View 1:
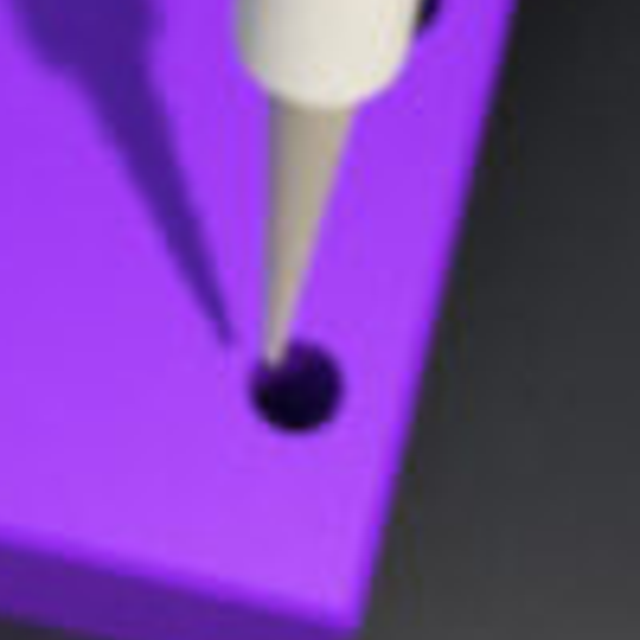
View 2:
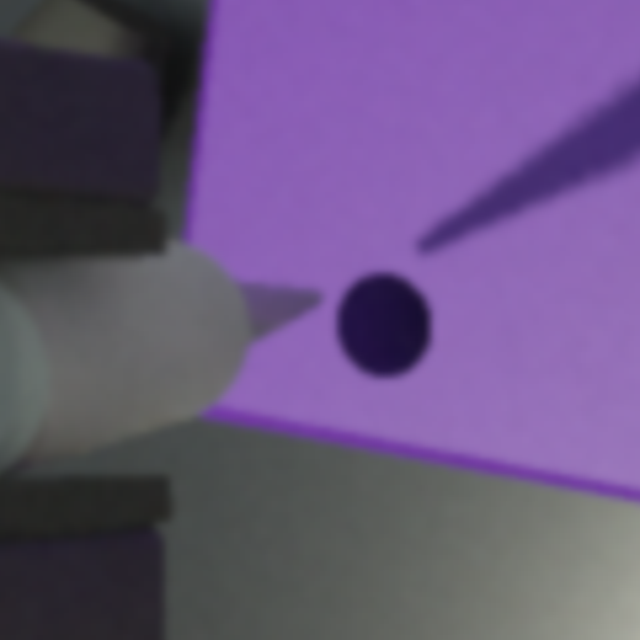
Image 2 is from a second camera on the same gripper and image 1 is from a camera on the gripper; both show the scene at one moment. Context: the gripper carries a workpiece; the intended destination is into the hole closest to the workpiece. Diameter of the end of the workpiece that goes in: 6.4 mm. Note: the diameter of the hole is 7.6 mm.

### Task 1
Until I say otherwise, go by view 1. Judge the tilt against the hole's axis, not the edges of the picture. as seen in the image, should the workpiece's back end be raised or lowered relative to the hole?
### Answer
it should be lowered.
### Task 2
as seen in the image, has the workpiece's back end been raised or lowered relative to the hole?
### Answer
it's been raised.
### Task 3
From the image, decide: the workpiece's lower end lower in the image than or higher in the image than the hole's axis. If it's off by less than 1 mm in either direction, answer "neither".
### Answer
neither
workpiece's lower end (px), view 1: x=271, y=356
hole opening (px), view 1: x=295, y=387
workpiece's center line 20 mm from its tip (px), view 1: x=290, y=229
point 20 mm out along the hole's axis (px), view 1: x=315, y=339
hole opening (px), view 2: x=383, y=325
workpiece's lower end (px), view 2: x=314, y=298
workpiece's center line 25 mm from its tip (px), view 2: x=236, y=315
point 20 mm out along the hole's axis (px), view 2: x=254, y=345
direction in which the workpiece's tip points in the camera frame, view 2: [0.28, -0.06, 0.96]
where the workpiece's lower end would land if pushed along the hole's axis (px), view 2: x=384, y=288
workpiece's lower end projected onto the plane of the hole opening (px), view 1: x=262, y=382
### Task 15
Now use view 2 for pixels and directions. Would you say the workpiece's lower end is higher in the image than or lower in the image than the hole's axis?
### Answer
higher
